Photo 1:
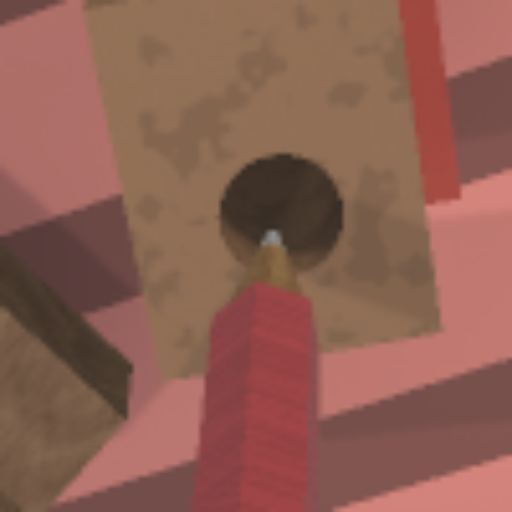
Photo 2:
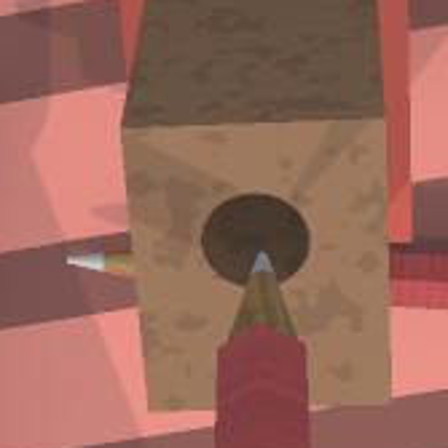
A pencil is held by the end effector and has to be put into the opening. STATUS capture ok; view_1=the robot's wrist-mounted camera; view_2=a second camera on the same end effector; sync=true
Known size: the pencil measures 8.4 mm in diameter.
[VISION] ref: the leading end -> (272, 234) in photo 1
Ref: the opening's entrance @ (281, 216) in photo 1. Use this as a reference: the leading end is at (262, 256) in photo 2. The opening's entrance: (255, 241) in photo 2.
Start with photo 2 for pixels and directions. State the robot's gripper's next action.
Shift the pencil 0.7 mm left. Then guide it straight in.
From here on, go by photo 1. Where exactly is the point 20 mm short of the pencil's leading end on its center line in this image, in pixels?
(266, 339)
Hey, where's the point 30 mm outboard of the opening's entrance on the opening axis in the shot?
(281, 372)
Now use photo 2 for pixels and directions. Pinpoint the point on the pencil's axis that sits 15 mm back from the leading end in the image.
(263, 341)
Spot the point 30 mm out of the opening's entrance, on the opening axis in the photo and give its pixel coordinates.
(246, 423)
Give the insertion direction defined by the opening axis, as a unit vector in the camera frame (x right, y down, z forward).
[0.01, -0.52, 0.85]
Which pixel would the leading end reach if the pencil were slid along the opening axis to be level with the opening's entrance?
(263, 239)
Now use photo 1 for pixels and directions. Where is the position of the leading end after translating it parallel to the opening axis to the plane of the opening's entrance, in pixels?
(272, 220)
